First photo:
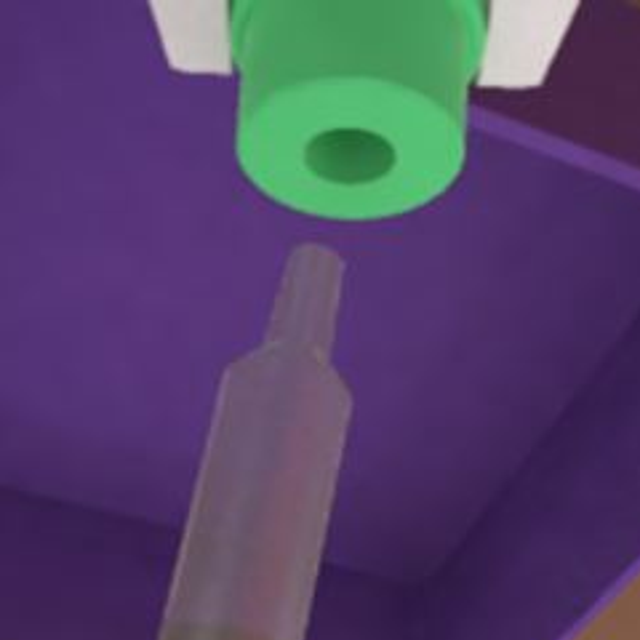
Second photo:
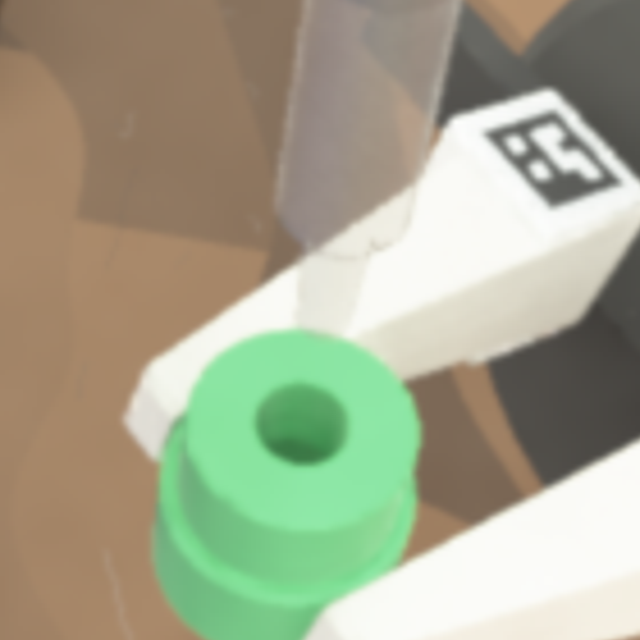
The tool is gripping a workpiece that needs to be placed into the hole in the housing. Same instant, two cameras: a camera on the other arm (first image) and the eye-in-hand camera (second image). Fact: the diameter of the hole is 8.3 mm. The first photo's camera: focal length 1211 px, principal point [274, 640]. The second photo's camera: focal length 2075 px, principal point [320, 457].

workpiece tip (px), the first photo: [316, 261]
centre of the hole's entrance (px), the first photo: [349, 157]
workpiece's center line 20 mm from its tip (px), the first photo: [269, 470]
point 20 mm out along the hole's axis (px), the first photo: [335, 366]
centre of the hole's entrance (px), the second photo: [302, 424]
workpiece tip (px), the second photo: [322, 320]
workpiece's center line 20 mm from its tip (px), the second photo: [357, 135]
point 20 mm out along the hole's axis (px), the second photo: [331, 291]
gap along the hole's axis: 1.15 cm
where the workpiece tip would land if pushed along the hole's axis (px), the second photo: [306, 394]
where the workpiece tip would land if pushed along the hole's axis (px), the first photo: [325, 141]
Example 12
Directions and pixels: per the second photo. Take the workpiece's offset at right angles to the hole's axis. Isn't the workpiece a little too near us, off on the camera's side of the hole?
No
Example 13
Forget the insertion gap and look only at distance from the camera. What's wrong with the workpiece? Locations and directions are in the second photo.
Too far from the camera.
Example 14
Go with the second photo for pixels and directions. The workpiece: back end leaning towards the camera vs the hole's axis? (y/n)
no
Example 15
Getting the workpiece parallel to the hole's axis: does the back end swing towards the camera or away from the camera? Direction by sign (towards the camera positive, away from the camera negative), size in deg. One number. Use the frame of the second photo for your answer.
9.5
